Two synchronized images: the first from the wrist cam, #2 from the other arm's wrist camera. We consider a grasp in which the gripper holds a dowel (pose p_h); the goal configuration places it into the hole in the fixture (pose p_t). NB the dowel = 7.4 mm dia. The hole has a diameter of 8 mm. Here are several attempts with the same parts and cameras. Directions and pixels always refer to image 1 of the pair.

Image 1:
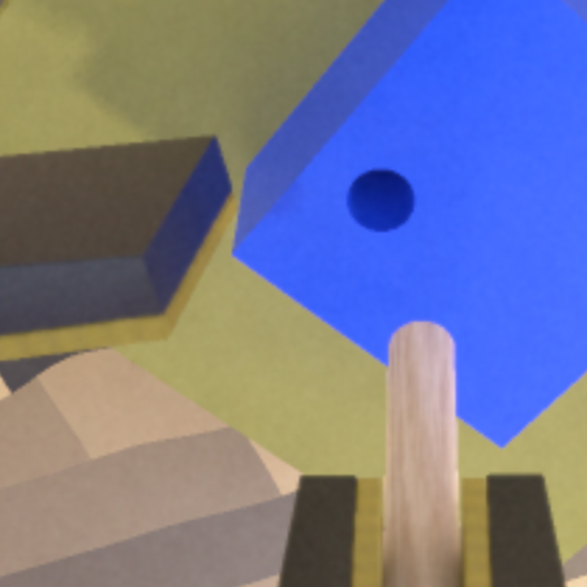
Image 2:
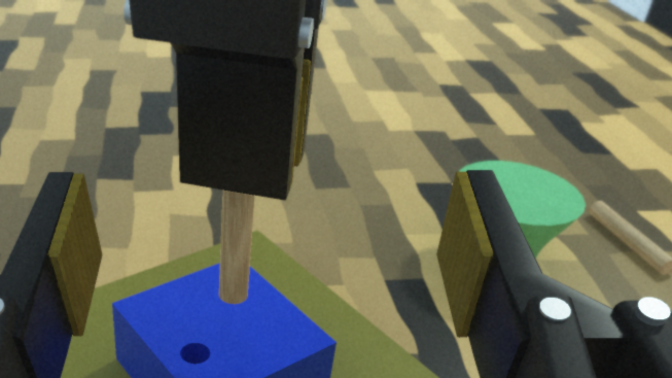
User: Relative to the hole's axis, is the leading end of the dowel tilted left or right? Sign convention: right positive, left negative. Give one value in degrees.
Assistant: 0
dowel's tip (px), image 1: [421, 349]
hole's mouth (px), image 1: [380, 200]
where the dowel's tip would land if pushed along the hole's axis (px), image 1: [421, 264]
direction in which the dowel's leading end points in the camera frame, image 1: [0.03, -0.70, 0.71]

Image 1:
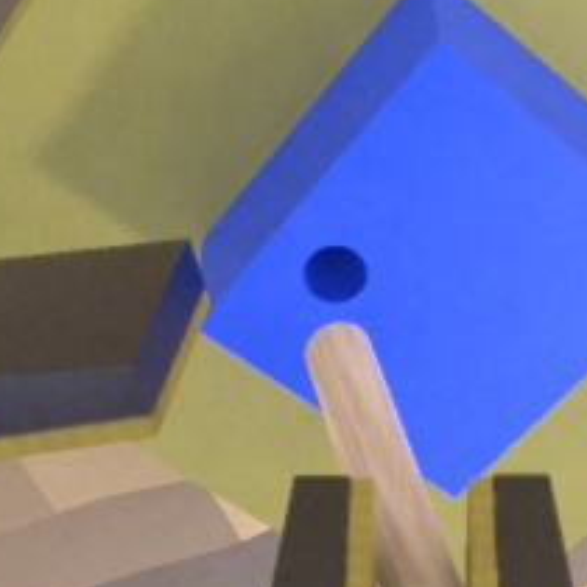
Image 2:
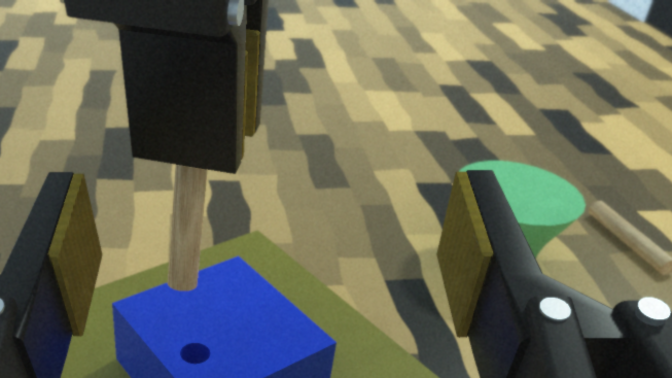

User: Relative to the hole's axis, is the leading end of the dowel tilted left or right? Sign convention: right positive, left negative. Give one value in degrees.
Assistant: -10
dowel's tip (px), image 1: [337, 351]
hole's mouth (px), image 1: [335, 274]
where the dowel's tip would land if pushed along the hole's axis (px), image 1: [334, 248]
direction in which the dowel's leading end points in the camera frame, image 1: [-0.21, -0.69, 0.69]

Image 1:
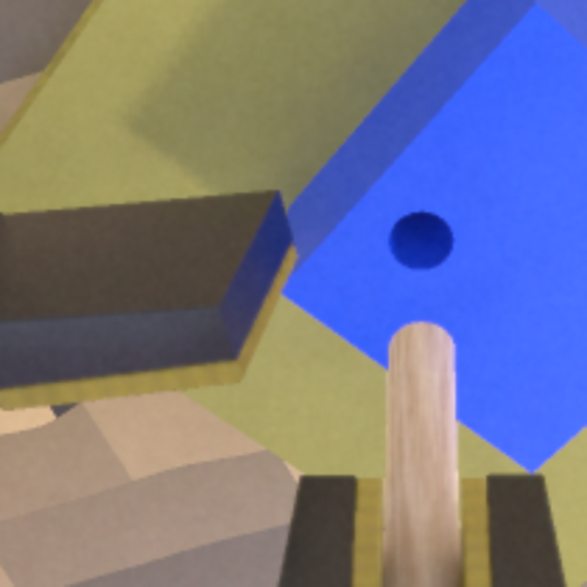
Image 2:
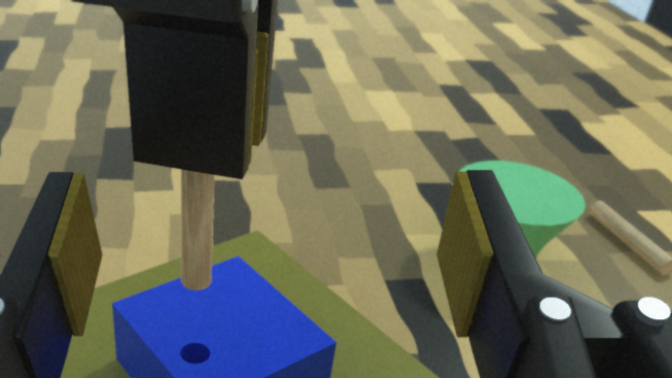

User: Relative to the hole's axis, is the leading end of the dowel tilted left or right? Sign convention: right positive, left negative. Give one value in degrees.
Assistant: 0
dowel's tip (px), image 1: [421, 350]
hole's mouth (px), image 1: [421, 241]
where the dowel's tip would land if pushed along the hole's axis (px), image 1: [421, 241]
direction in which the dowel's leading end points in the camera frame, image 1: [0.03, -0.70, 0.71]

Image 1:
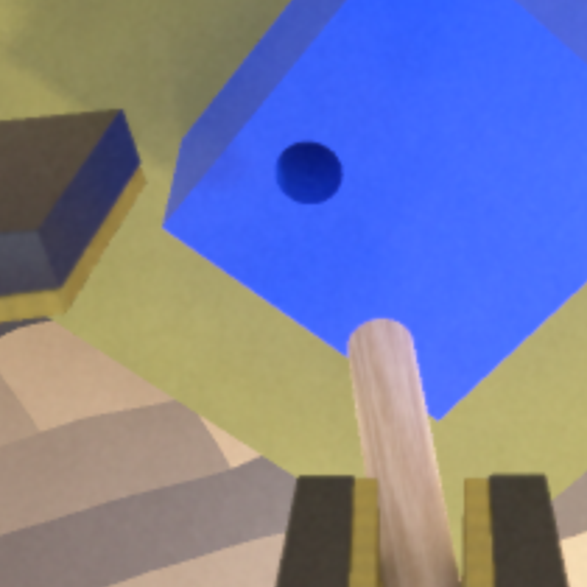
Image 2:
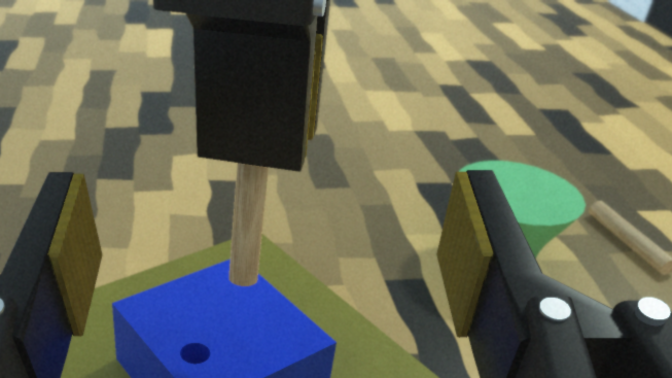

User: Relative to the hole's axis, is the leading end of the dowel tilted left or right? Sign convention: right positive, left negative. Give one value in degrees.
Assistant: -7
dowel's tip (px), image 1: [380, 347]
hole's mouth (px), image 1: [308, 173]
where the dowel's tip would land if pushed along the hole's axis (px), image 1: [383, 248]
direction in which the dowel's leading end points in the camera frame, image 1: [-0.09, -0.71, 0.70]
